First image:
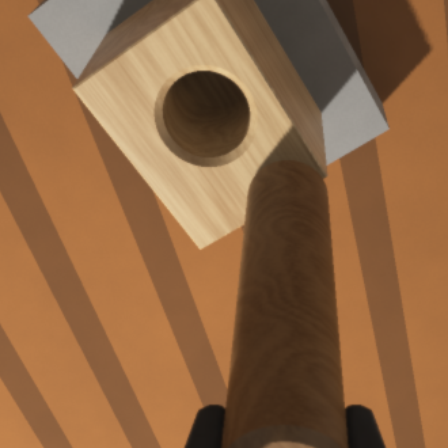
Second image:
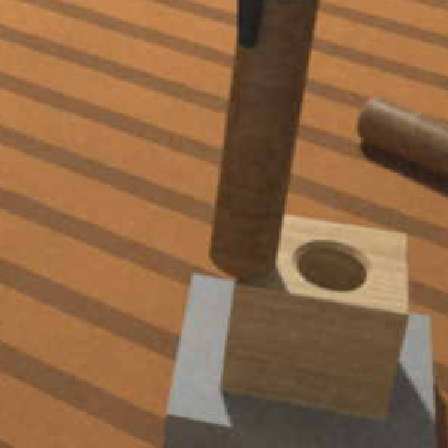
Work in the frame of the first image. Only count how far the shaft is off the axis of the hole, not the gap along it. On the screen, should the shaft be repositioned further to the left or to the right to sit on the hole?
It should be repositioned further to the left.
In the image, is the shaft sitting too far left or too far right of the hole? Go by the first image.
Right
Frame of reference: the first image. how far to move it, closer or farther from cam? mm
closer, 19.7 mm
